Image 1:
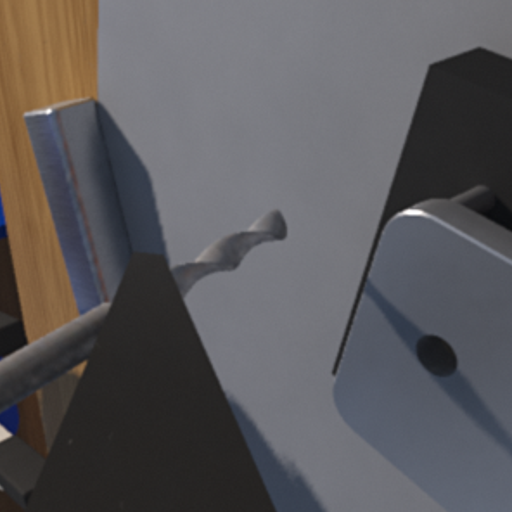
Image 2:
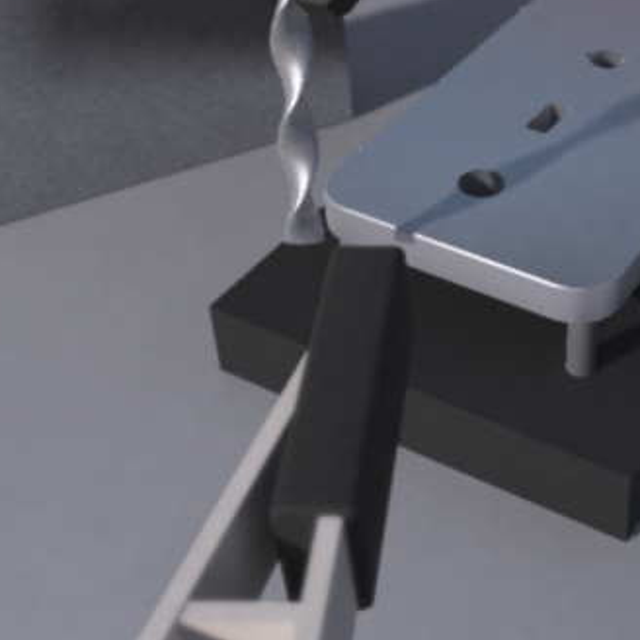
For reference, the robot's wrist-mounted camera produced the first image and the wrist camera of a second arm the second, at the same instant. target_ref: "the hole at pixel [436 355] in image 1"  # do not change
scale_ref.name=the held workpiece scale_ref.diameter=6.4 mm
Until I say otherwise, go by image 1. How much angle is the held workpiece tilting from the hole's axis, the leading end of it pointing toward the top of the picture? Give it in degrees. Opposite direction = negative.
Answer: +6
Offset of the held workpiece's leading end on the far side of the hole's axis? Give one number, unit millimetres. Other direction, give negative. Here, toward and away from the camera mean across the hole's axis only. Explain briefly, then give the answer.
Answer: Image 1: leading end at (279, 223), hole at (436, 355)
Image 2: leading end at (304, 240), hole at (481, 183)
Let g be the gap along the axis, d the offset away from image 1's camera, and s the offset downward in image 1
s ≈ -36.0 mm
In image 1 it looks 7.9 mm out along the axis: 0.71 g + 0.69 d + 0.13 s = 7.9
In image 2 it looks -8.6 mm out along the axis: 0.81 g - 0.53 d + 0.24 s = -8.6
Solving: g = 7.2 mm, d = 10.9 mm
Answer: +10.9
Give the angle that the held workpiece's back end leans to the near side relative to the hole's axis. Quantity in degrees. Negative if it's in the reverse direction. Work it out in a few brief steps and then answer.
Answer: If it were straight, the held workpiece would be seen about 50° from end-on
It's seen about 39° from end-on
Its back end leans 50 - 39 = 11° to the near side, so its leading end points to the far side
Answer: +11
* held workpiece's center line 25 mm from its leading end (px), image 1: (200, 269)
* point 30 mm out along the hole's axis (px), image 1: (321, 429)
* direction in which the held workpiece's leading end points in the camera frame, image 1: [0.70, -0.40, 0.59]
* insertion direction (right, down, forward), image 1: [0.82, -0.38, 0.43]
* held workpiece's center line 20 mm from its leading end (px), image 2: (296, 121)
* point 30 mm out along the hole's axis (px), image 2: (478, 32)
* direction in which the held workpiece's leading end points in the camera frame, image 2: [-0.03, 0.87, 0.49]
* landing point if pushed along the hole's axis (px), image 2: (308, 275)
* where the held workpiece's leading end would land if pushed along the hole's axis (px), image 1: (305, 212)
